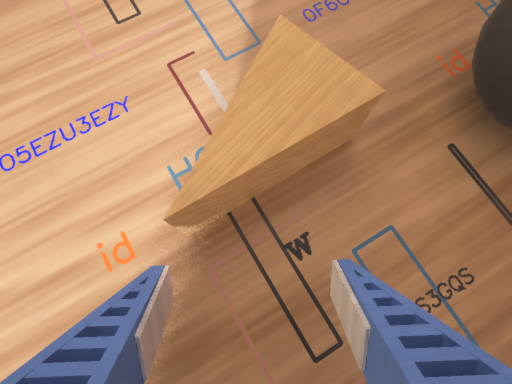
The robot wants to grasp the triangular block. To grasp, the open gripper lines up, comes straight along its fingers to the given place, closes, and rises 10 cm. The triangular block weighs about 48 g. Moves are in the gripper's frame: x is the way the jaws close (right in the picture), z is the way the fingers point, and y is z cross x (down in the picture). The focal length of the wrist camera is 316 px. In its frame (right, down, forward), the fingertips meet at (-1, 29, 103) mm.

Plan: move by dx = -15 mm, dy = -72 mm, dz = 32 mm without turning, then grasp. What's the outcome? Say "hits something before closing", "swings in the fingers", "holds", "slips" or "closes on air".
closes on air
